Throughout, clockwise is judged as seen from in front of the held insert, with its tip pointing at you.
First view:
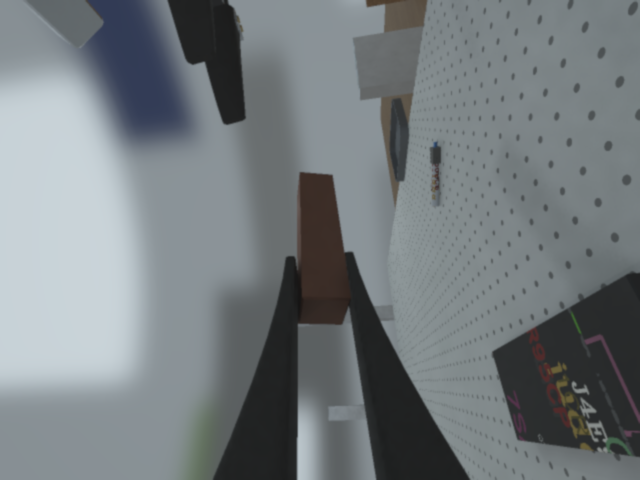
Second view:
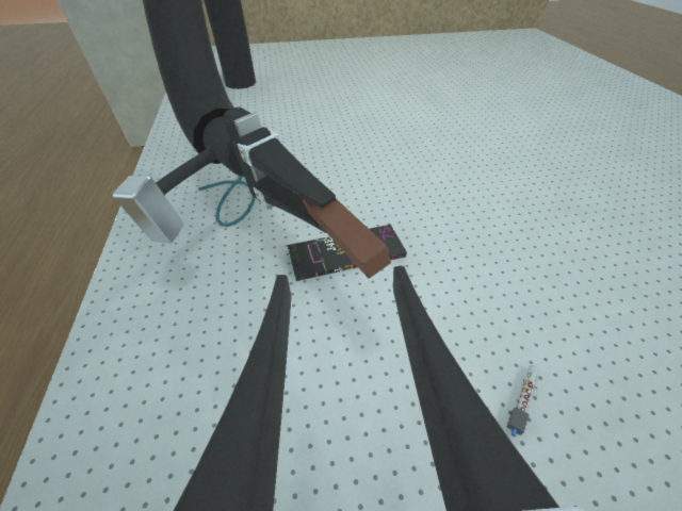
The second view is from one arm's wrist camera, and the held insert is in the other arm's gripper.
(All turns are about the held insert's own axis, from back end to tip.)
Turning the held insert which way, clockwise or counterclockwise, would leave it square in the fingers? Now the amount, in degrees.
10° clockwise
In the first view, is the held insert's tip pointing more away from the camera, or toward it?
away
